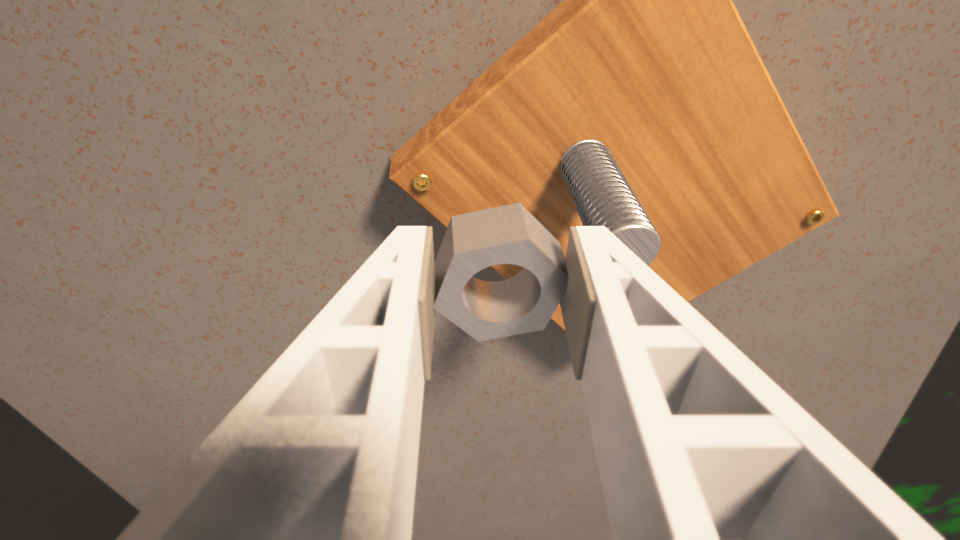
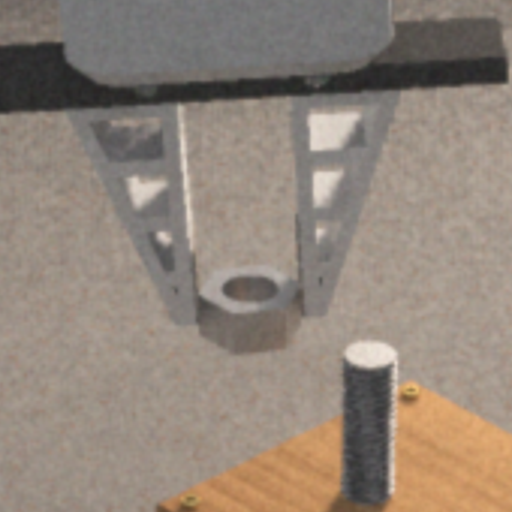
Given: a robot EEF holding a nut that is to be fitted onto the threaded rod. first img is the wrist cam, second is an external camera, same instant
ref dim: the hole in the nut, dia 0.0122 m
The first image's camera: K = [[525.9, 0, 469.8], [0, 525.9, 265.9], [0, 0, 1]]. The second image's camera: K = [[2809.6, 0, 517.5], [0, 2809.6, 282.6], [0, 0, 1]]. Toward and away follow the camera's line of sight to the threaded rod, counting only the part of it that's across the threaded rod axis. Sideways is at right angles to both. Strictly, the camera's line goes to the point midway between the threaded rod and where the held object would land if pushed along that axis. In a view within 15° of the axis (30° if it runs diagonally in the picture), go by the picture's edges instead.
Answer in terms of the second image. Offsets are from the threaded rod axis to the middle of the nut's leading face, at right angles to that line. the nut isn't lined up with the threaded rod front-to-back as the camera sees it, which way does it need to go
forward, toward the camera
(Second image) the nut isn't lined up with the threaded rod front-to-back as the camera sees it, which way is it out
back, away from the camera
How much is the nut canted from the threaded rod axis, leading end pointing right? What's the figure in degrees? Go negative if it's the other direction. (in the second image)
0
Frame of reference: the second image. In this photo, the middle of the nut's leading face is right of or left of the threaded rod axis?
Left
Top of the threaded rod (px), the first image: (629, 251)
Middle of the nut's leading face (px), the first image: (495, 254)
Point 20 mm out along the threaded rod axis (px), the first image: (668, 330)
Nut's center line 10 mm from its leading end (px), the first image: (501, 293)
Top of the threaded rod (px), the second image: (370, 353)
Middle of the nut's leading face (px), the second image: (250, 330)
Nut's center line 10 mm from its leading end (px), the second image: (250, 289)
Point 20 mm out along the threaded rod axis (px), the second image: (371, 271)
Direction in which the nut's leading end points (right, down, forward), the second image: [-0.04, 0.87, 0.48]
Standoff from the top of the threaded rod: 3.9 mm
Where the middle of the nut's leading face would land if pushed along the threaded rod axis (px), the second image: (250, 346)
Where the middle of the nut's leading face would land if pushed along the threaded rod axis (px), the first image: (493, 241)
